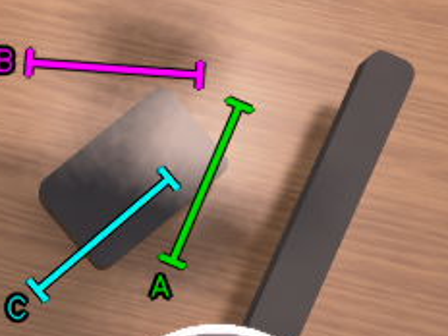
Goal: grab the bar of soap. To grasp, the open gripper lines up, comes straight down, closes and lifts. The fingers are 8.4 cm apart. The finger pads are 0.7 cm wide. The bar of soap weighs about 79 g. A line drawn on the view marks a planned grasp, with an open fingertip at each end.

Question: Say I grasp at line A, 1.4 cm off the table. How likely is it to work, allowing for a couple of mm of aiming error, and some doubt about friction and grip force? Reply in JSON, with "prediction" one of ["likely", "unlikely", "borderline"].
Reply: {"prediction": "unlikely"}
